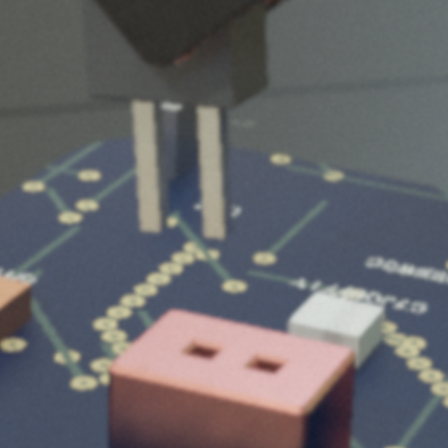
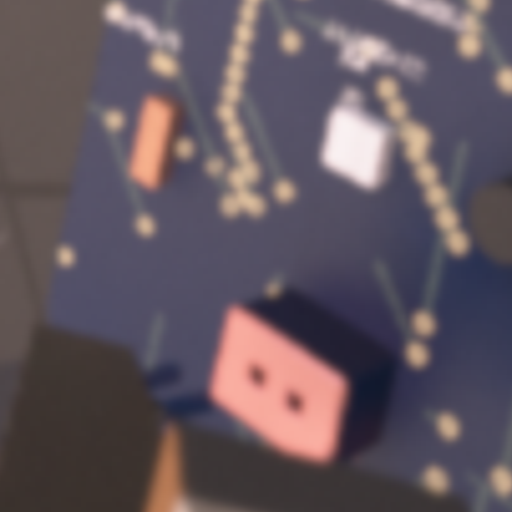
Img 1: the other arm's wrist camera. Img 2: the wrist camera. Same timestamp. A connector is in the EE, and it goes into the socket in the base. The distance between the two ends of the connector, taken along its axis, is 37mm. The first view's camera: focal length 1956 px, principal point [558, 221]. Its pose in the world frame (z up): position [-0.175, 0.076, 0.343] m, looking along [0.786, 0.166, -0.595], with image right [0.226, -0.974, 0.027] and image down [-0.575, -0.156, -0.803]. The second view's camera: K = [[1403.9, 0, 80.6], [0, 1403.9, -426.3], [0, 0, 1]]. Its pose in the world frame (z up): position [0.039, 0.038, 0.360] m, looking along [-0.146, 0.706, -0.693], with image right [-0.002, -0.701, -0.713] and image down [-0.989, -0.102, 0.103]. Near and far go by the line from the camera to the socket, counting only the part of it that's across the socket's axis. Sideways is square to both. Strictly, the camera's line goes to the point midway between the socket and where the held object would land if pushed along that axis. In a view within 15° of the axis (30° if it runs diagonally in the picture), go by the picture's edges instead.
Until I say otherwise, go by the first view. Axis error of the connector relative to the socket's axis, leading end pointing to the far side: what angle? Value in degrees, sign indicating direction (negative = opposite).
-6

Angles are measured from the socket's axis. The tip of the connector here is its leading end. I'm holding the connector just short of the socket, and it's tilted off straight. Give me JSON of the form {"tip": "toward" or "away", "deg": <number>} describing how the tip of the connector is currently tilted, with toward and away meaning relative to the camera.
{"tip": "toward", "deg": 6}

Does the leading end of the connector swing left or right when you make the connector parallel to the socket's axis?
left

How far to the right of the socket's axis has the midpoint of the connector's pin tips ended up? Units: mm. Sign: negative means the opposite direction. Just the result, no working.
-3.7

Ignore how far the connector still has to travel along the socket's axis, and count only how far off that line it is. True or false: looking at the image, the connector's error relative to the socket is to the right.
False

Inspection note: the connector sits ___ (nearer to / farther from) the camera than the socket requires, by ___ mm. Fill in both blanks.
Farther from, 2.4 mm

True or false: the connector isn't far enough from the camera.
False

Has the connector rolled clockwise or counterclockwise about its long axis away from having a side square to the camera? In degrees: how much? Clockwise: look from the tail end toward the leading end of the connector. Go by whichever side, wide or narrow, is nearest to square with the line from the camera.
clockwise, 27 degrees

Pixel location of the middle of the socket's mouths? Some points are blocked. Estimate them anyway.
[234, 356]

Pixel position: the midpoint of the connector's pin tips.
[186, 230]

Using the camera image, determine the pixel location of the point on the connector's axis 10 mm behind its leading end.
[179, 98]

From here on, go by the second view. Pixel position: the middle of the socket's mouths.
[274, 390]

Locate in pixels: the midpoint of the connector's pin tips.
[193, 386]

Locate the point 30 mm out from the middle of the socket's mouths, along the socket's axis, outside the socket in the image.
[87, 482]

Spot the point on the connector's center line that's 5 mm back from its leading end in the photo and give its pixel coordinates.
[160, 394]

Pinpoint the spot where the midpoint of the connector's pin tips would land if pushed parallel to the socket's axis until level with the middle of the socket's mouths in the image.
[244, 363]

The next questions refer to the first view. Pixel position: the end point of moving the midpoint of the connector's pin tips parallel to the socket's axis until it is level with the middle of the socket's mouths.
[184, 340]

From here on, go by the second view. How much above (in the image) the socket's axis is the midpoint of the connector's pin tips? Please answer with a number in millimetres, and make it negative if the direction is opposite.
3.6
